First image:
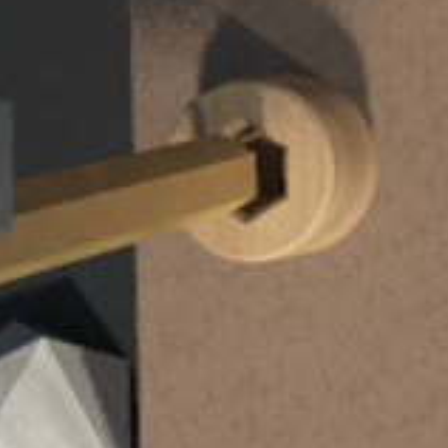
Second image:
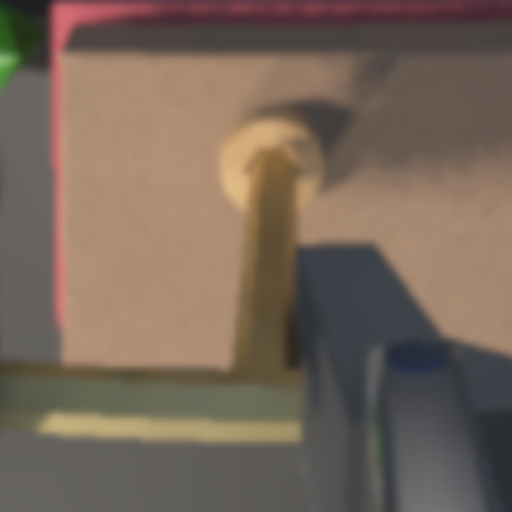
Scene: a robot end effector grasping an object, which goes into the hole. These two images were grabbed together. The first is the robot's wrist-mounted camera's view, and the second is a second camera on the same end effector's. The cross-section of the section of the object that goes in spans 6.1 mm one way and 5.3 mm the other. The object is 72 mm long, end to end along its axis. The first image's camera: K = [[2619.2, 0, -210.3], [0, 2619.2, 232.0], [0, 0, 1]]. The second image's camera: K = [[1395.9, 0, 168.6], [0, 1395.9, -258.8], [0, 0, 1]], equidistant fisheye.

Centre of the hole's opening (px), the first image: [244, 170]
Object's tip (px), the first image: [224, 173]
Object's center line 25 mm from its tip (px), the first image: [58, 218]
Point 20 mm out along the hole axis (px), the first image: [117, 186]
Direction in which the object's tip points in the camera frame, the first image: [0.57, -0.13, 0.81]
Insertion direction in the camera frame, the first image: [0.57, -0.07, 0.82]
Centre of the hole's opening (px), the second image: [274, 169]
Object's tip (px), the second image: [273, 168]
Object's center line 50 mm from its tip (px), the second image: [268, 320]
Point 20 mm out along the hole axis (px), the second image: [283, 219]
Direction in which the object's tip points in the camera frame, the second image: [0.08, 0.01, 1.00]
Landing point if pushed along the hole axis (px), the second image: [273, 164]
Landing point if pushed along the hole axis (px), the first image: [235, 172]
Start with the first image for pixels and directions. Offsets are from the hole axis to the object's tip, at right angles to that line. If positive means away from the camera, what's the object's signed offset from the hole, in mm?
+0.7 mm
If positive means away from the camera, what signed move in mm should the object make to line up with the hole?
-0.7 mm
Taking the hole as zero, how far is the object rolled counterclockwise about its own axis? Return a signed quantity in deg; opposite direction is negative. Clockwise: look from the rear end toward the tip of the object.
0
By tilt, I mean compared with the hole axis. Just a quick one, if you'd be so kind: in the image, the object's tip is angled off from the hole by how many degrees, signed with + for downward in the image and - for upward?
-4°
